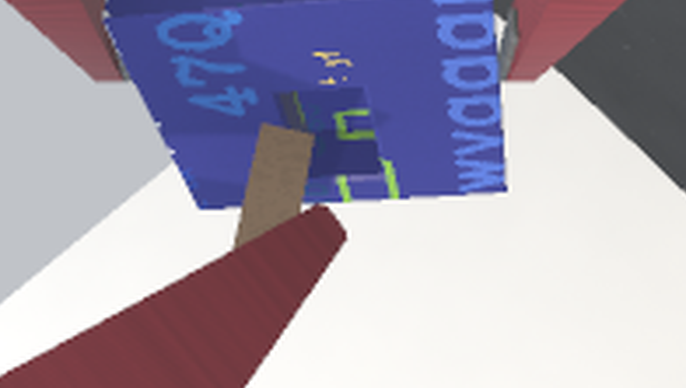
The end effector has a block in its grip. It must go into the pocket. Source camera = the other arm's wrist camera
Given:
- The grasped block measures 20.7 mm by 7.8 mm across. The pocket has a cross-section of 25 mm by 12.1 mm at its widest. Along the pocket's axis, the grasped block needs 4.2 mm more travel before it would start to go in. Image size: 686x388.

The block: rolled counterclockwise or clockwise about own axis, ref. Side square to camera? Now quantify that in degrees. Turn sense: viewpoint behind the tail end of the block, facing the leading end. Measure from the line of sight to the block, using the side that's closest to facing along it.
clockwise, 2°

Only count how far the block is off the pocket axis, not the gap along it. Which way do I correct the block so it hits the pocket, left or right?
right

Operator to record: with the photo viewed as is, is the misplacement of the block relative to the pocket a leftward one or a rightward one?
Leftward

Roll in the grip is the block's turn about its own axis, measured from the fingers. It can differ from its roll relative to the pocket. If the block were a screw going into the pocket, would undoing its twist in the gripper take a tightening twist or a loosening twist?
It would take a tightening twist of 21 degrees.

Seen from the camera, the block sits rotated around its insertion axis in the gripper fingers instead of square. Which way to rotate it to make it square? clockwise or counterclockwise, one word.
clockwise

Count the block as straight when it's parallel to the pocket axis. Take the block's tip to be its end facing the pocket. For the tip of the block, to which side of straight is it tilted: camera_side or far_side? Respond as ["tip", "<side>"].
["tip", "far_side"]

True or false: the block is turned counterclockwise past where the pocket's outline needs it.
False

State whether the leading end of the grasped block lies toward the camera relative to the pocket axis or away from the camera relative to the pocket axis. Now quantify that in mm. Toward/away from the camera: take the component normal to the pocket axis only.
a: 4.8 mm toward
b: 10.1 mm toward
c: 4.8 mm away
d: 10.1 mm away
c
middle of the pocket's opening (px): [333, 138]
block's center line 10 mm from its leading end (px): [265, 224]
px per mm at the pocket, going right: 6.7
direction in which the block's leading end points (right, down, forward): [0.12, -0.66, 0.75]
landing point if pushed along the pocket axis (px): [277, 153]
